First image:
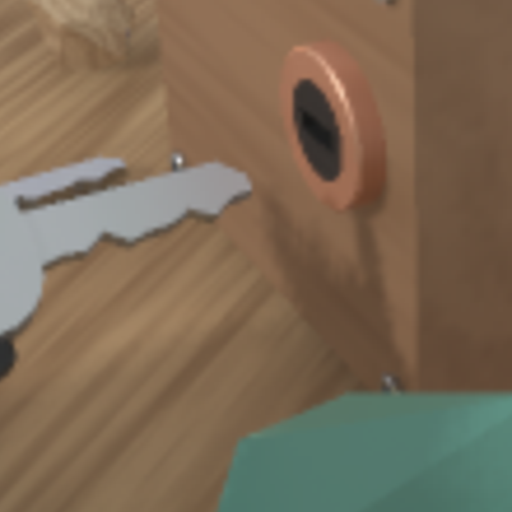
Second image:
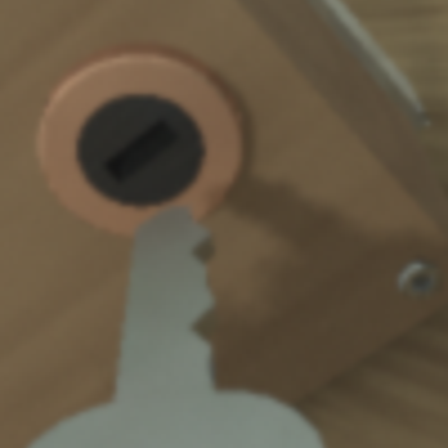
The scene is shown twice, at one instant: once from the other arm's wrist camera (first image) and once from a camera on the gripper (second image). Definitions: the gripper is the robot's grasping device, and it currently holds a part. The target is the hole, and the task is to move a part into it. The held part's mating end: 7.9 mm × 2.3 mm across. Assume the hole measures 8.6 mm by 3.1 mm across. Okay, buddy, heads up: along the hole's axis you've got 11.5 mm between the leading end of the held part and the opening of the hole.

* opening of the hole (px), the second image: x=140, y=151
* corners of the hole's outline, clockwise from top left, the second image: x=101, y=165, x=161, y=118, x=180, y=137, x=120, y=184
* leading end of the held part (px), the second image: x=179, y=216

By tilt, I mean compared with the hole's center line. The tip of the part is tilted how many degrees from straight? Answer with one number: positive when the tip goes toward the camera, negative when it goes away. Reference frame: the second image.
-2°

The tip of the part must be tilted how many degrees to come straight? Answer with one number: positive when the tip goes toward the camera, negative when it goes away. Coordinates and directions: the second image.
+2°
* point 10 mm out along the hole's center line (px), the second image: x=138, y=199
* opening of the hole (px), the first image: x=317, y=130

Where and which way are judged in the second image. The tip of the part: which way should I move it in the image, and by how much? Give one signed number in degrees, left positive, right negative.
2°

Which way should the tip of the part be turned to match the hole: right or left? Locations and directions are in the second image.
Left
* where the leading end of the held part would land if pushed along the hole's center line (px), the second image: x=178, y=160

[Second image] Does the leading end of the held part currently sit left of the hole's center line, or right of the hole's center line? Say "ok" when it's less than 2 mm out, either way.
right

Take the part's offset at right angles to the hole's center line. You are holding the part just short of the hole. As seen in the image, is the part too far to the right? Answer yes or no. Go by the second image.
Yes

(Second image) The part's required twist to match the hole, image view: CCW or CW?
CCW

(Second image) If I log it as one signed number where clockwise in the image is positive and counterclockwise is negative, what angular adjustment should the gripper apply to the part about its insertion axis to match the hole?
-31°
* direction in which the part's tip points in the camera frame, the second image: [0.02, -0.39, 0.92]
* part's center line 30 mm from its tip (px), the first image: x=21, y=247
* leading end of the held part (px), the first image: x=246, y=186
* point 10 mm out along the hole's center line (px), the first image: x=247, y=151
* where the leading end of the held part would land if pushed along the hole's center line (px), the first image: x=327, y=161
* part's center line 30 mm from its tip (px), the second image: x=169, y=426

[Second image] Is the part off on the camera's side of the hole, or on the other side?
the other side

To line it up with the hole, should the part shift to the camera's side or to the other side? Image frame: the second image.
the camera's side
